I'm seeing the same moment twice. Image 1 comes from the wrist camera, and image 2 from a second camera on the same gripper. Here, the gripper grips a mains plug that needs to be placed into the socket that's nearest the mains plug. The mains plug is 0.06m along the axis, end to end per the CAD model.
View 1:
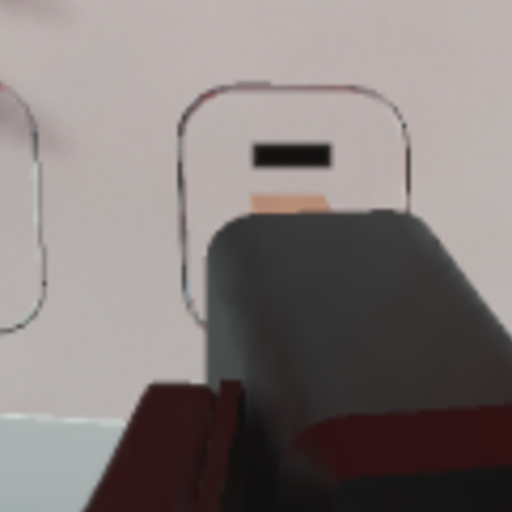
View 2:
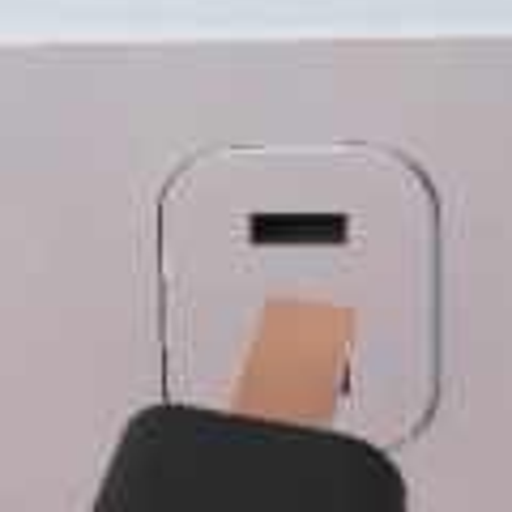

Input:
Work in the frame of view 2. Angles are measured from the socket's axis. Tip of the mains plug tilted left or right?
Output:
Right

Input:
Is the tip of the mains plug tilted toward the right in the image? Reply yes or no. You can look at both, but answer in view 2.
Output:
yes

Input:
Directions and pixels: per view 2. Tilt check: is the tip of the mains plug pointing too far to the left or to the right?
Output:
right

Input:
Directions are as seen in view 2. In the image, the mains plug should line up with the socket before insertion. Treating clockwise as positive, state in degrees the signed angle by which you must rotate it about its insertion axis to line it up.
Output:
-2°

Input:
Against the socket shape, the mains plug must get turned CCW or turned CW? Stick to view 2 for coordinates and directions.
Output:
CCW

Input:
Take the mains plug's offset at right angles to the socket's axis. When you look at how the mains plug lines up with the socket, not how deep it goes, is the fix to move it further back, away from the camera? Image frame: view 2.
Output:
Yes
